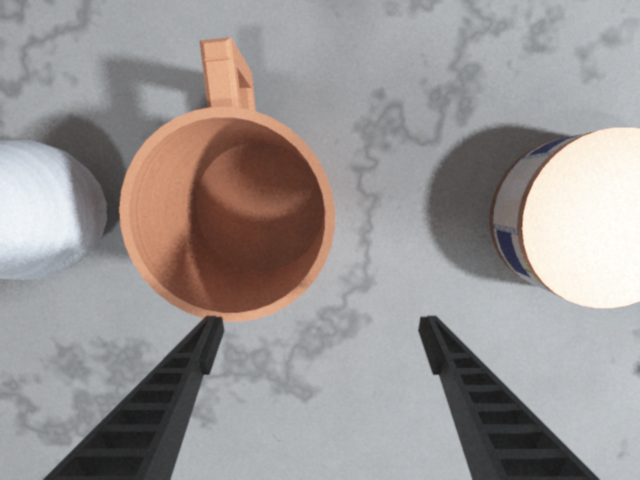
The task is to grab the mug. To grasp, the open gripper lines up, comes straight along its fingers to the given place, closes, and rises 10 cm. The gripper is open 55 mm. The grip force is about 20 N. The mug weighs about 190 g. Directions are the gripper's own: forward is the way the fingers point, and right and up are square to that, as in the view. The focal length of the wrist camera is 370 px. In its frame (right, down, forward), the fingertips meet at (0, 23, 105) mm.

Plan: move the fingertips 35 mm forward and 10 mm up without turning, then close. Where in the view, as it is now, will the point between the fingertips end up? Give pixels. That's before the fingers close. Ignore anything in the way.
(322, 234)

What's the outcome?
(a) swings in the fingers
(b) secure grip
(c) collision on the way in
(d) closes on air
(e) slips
d
